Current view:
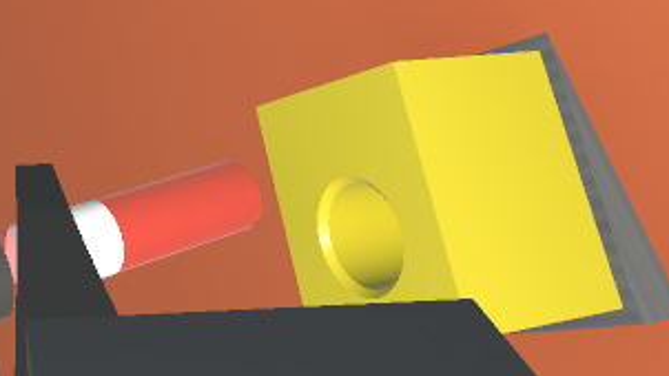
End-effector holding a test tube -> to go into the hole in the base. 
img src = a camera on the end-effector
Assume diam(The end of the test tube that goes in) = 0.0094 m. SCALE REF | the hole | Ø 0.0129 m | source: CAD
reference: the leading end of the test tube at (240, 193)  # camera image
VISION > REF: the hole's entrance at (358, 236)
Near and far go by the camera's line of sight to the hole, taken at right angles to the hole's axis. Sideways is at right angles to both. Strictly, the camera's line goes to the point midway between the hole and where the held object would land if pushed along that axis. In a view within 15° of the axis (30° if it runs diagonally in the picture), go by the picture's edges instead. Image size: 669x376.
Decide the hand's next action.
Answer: Swing the test tube's back end 8° toward the top of the picture, pivoting on its tip. Move the test tube 7 mm toward the bottom of the picture and 18 mm toward the viewer. Then push it straight in.
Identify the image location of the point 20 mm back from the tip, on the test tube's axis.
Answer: (123, 230)
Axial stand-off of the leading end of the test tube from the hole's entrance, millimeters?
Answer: 3 mm
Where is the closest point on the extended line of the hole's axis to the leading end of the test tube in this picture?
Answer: (342, 239)
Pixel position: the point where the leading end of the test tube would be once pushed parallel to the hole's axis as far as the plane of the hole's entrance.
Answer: (256, 191)
